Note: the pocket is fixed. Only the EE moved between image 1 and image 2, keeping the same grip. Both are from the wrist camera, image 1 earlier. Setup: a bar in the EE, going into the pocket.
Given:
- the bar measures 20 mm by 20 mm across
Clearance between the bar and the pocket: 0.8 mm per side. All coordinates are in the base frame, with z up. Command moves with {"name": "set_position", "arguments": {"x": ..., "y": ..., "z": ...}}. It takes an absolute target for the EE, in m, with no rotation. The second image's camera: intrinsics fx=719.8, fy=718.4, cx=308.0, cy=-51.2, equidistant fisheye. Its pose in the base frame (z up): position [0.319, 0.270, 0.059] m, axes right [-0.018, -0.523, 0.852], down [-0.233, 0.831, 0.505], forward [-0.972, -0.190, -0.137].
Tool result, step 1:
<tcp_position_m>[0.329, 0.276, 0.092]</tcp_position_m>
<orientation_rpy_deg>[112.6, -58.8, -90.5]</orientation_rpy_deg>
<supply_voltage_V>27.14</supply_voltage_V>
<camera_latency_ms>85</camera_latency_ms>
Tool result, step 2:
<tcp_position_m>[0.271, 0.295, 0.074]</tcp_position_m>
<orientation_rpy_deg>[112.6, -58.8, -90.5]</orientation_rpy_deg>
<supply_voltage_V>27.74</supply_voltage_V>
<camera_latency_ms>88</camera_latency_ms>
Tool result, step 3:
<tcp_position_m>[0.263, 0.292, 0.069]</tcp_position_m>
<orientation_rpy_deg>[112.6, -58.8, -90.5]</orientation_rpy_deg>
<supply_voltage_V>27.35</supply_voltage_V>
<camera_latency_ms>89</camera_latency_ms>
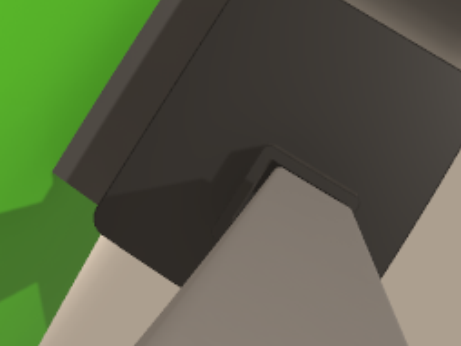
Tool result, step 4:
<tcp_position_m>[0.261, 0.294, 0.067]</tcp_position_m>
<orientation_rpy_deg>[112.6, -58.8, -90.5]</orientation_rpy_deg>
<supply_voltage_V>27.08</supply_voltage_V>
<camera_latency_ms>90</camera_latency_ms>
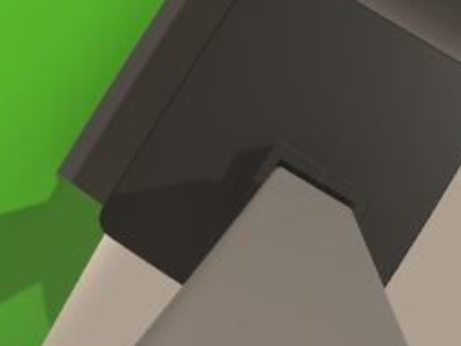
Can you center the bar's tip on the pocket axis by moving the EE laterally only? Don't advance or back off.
{"name": "set_position", "arguments": {"x": 0.261, "y": 0.294, "z": 0.067}}
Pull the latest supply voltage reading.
27.08 V
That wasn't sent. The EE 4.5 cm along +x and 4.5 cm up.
{"name": "set_position", "arguments": {"x": 0.306, "y": 0.294, "z": 0.112}}
